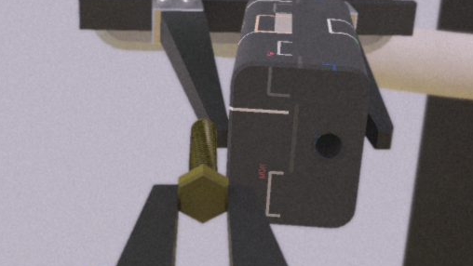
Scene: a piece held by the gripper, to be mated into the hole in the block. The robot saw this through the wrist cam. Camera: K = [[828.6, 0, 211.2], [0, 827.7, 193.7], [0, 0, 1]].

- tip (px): (203, 130)
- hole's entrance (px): (329, 147)
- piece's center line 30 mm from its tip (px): (202, 191)
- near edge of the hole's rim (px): (330, 135)
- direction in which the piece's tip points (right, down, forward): [-0.01, -0.39, 0.92]
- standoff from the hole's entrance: 23.6 mm
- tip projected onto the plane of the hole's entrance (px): (213, 91)
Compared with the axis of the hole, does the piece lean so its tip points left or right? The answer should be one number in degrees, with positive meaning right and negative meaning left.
-5
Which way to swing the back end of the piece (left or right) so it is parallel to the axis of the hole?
left
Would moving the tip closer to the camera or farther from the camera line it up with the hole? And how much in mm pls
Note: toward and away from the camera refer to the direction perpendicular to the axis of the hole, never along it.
farther, 11.8 mm
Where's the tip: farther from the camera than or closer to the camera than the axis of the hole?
closer
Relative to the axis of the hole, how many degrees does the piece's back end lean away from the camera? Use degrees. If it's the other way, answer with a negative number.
-2
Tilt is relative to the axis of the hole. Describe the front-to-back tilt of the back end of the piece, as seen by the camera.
Leaning toward the camera
